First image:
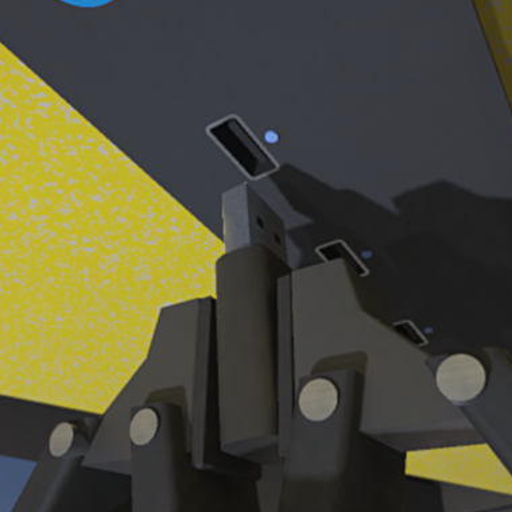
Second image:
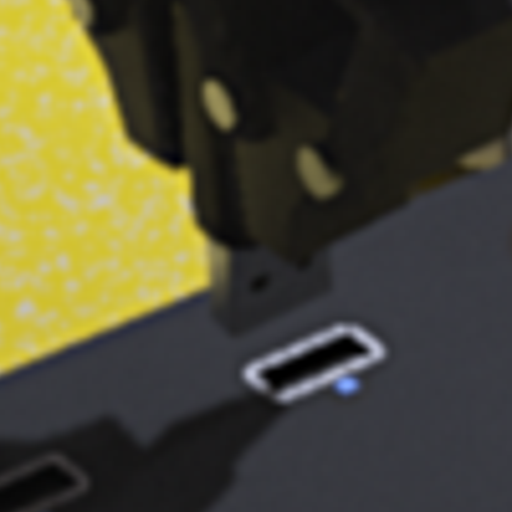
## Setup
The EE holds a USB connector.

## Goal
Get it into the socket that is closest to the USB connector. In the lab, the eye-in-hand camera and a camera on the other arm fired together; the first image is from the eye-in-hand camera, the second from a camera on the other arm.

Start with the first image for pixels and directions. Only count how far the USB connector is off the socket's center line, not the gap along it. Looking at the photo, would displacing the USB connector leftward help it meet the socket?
Yes
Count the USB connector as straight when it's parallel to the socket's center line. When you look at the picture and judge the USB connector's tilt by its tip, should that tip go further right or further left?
The tip should go further right.
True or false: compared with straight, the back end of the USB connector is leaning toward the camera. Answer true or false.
false
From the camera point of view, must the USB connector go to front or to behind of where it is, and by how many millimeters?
To front, 4 mm
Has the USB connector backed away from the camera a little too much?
Yes
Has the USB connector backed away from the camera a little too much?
Yes
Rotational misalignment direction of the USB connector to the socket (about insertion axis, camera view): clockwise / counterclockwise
clockwise
